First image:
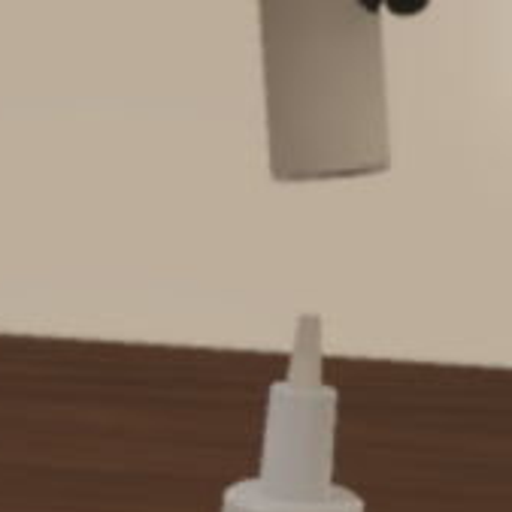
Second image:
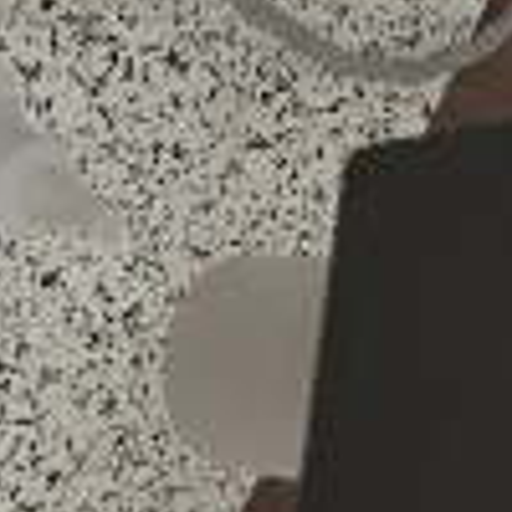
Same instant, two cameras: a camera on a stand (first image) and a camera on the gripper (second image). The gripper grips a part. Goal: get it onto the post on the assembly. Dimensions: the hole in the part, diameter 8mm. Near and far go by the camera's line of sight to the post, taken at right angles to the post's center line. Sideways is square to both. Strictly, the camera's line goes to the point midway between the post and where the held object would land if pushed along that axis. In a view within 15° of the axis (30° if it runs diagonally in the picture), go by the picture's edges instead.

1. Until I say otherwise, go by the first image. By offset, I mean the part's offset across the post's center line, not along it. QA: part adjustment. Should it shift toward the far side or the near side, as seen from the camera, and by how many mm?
Far side, 3.8 mm

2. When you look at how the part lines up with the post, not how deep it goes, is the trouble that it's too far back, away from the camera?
No

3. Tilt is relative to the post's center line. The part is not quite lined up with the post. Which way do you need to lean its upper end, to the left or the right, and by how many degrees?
To the right, 9°

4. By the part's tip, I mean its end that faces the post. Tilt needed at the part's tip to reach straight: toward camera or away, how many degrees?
Away, 12°

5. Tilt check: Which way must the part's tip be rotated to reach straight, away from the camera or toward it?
The tip must be rotated 12° away from the camera.
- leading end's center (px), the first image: [331, 174]
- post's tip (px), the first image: [310, 316]
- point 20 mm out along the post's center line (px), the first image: [327, 118]
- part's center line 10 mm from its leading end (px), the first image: [324, 72]
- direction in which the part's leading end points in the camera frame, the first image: [0.08, 0.98, 0.16]
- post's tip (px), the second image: [108, 223]
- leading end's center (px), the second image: [244, 360]
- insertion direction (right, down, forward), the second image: [-0.76, -0.16, 0.63]
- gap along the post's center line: 14.9 mm
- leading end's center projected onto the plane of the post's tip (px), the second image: [84, 284]
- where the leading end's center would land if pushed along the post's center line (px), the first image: [317, 323]

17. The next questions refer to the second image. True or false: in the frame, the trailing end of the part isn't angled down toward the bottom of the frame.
True

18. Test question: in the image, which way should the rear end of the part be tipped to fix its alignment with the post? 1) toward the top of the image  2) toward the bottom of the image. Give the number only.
2
